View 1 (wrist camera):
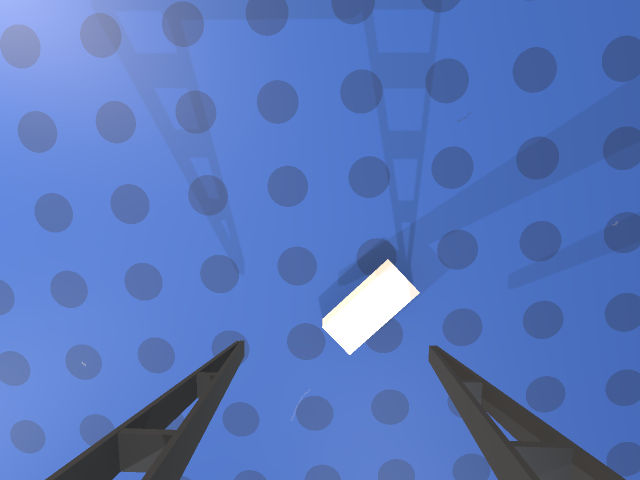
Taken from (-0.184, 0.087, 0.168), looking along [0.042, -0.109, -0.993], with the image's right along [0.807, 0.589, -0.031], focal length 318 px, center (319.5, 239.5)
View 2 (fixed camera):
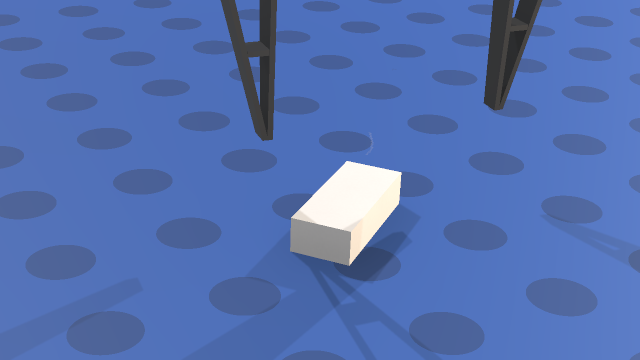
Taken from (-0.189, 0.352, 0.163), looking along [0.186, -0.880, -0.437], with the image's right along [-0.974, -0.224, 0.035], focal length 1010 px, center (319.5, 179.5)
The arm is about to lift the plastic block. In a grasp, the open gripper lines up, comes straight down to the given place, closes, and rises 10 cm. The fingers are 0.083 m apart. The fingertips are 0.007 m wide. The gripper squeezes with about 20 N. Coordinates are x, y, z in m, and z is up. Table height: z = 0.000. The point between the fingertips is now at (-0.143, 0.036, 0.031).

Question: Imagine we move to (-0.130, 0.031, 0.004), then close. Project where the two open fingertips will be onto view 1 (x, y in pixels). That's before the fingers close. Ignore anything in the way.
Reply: (272, 346) and (426, 349)

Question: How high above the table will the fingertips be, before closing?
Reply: 0.004 m

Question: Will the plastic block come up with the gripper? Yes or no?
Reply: No

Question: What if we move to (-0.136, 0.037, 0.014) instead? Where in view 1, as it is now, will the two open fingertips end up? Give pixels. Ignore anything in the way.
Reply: (266, 339) and (431, 343)
